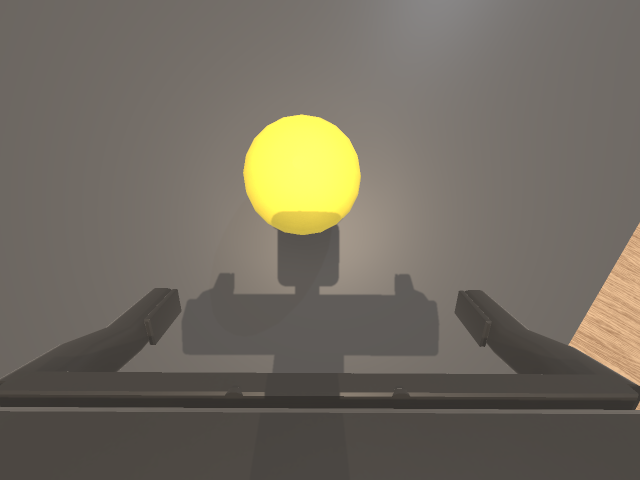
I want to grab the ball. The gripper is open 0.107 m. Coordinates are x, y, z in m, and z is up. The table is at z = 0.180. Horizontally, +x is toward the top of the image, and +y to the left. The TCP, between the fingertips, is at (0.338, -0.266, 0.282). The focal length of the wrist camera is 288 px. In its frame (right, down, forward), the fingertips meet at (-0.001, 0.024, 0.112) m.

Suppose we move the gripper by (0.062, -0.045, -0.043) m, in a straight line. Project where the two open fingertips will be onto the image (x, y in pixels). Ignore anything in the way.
(302, 166) and (500, 168)

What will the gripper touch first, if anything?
The ball
